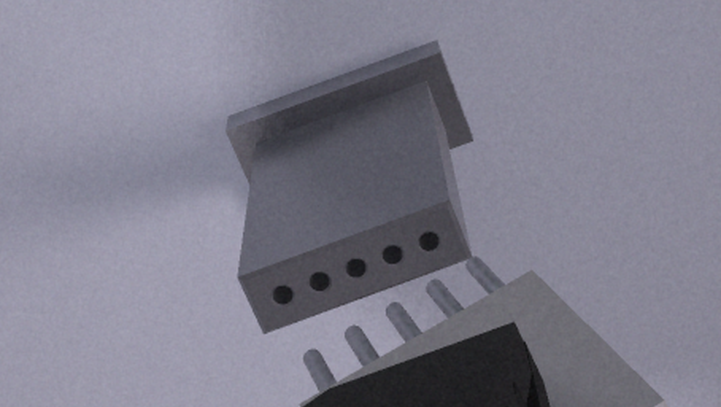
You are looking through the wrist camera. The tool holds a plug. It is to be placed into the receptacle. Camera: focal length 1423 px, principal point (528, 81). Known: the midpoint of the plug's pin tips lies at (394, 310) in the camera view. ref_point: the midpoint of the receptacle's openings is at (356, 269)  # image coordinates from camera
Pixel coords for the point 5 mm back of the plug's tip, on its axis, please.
(413, 337)
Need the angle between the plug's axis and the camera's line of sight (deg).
28°
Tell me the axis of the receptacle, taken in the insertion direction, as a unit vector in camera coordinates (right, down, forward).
[-0.13, -0.32, 0.94]
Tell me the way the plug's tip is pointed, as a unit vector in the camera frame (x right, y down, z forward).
[-0.36, -0.24, 0.90]
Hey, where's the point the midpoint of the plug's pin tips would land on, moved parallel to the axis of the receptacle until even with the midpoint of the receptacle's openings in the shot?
(385, 205)
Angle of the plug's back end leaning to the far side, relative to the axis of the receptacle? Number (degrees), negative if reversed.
-3
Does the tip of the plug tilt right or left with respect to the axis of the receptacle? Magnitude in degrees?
left, 14°
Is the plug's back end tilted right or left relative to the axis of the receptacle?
right
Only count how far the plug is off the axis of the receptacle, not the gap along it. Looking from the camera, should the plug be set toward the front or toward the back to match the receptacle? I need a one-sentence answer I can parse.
It should be set toward the back.
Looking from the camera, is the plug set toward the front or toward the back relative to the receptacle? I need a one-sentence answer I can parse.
It is set toward the front.
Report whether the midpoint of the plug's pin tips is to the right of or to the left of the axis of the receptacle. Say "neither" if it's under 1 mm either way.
right
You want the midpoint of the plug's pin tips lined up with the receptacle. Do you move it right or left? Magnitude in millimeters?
left, 2.9 mm
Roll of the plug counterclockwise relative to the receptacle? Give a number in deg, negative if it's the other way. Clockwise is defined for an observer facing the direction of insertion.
+3
